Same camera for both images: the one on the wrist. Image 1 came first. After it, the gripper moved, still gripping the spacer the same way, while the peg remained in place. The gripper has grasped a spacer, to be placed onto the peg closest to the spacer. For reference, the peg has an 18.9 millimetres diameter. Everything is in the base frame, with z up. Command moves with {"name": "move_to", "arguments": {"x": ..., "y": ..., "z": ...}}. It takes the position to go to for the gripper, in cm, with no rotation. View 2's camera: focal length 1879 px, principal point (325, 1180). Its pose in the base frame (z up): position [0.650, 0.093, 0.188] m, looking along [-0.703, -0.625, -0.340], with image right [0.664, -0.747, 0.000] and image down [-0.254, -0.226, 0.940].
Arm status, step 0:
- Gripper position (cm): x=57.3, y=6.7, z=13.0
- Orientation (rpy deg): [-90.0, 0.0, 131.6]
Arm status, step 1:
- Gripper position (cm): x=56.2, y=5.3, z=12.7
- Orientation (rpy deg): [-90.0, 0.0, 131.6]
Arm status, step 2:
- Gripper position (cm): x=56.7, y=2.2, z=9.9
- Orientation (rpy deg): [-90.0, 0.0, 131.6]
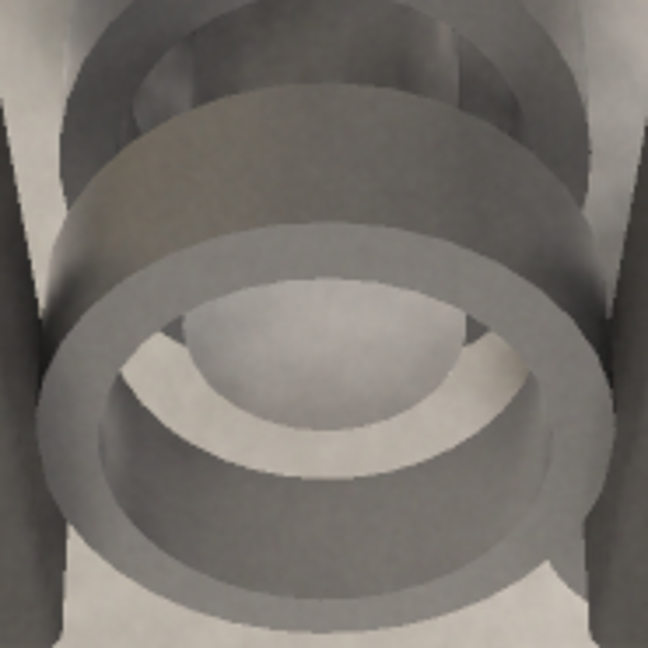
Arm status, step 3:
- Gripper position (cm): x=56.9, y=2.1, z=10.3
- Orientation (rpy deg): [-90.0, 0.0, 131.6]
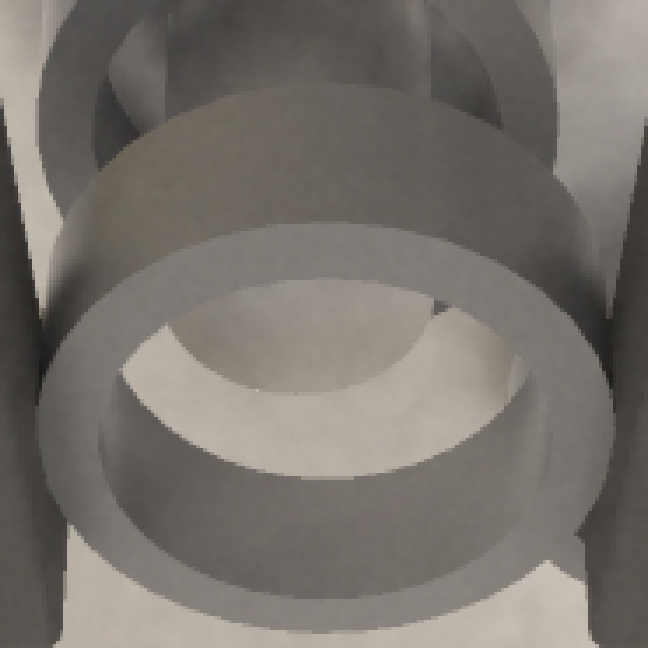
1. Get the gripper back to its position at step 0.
{"name": "move_to", "arguments": {"x": 57.3, "y": 6.7, "z": 13.0}}
